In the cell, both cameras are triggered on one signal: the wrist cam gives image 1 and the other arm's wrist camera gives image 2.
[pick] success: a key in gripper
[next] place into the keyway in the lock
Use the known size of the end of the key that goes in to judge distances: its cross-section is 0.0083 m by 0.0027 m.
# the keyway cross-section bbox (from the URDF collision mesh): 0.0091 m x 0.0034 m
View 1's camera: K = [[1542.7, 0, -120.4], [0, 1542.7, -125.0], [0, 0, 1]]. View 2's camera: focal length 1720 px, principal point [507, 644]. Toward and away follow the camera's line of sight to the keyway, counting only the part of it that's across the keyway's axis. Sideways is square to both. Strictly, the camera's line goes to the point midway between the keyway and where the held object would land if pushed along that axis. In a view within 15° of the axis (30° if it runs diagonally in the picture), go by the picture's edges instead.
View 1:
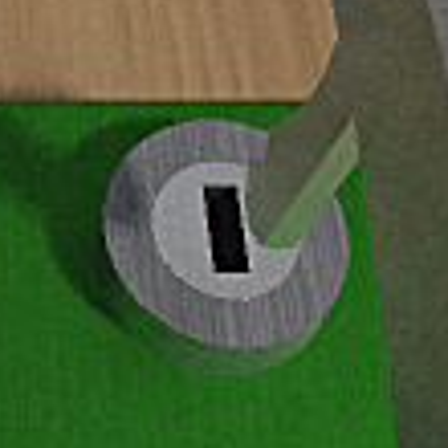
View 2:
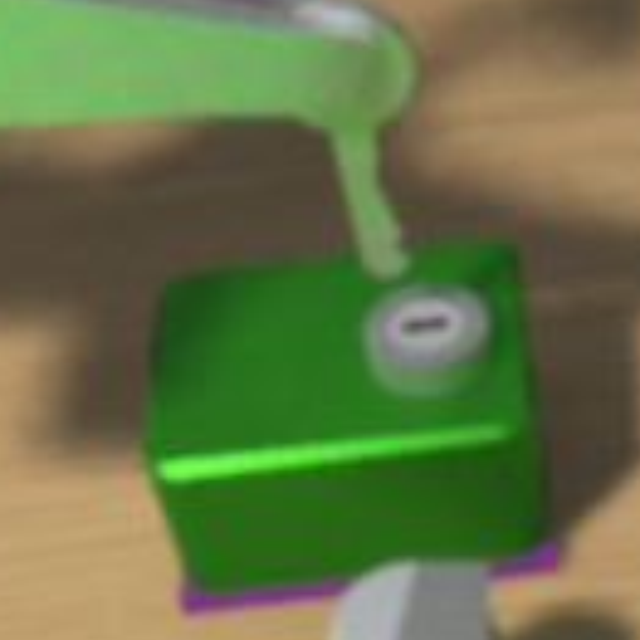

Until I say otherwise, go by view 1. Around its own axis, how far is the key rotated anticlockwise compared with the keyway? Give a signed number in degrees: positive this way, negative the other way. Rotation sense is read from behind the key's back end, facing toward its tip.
0.0
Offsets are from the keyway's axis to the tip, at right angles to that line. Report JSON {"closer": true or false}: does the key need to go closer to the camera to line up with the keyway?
{"closer": false}
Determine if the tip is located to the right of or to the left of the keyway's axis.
Right
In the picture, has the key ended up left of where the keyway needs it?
No
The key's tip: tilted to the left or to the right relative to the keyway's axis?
Left
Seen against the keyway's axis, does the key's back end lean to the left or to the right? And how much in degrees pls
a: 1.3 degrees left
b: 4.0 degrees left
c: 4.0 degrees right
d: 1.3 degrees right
c
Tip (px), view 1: [260, 215]
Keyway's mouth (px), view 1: [225, 228]
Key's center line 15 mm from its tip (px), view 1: [310, 142]
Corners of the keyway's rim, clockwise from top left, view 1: [202, 185], [236, 185], [250, 273], [214, 273]
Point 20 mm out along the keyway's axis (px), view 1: [267, 131]
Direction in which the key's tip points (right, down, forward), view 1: [-0.07, 0.57, 0.82]
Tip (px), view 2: [390, 271]
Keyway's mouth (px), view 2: [425, 325]
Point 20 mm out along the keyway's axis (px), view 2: [411, 239]
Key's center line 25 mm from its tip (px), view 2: [364, 162]
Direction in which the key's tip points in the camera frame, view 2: [0.12, 0.58, 0.81]
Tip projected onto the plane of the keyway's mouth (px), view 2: [400, 328]
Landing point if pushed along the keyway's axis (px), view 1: [232, 275]
